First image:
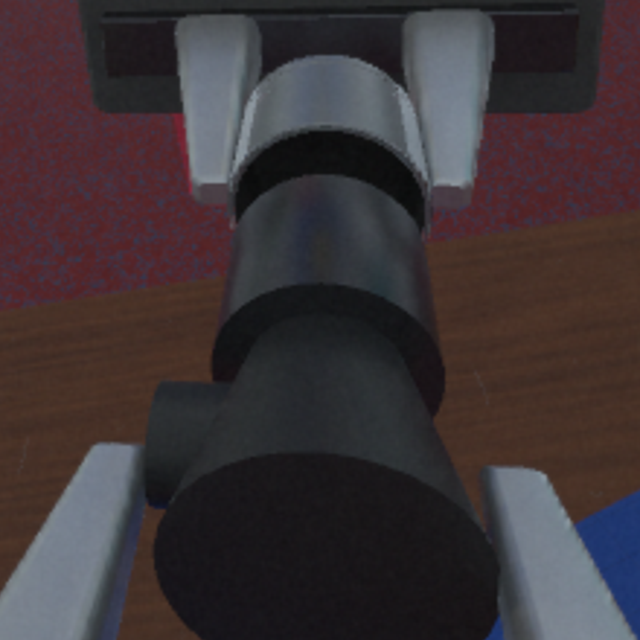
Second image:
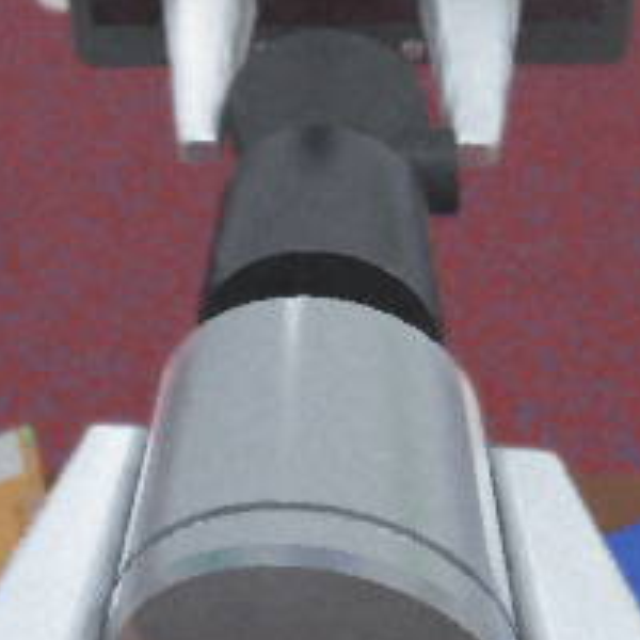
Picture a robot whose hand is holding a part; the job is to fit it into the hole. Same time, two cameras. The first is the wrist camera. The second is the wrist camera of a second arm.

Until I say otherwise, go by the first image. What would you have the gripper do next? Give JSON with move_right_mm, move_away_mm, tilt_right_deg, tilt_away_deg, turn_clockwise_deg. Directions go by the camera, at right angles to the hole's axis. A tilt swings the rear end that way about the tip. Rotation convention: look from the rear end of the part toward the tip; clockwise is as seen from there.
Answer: {"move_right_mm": 0.0, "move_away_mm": 0.0, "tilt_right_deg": 0, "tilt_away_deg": 0, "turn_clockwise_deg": 0}
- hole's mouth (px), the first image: (328, 213)
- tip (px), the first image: (327, 251)
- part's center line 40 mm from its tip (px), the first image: (324, 501)
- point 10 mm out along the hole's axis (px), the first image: (327, 253)
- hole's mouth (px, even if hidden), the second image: (316, 417)
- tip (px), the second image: (318, 345)
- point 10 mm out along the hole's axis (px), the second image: (318, 343)
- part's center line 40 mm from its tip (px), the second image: (324, 146)
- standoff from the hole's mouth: 9.6 mm
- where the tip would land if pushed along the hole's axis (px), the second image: (316, 417)
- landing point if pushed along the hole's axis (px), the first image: (328, 213)
